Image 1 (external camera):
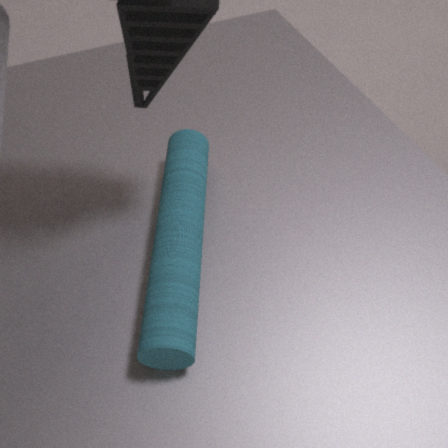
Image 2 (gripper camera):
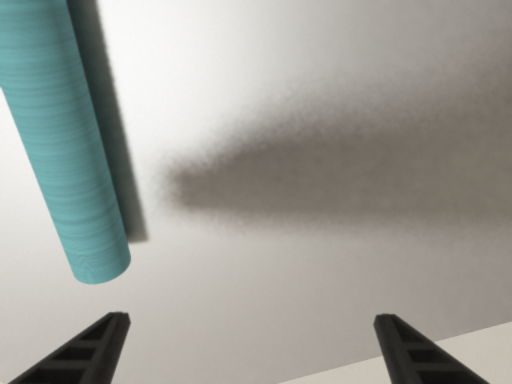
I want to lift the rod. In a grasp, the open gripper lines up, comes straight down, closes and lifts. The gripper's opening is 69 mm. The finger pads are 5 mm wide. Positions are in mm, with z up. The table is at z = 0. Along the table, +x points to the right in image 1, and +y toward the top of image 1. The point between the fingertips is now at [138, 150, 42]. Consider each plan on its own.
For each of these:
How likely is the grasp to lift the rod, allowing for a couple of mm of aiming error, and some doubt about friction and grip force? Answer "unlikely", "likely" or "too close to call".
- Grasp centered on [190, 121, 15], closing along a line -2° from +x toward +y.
too close to call
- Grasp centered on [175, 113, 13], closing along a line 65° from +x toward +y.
unlikely
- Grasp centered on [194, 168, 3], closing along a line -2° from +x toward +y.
unlikely
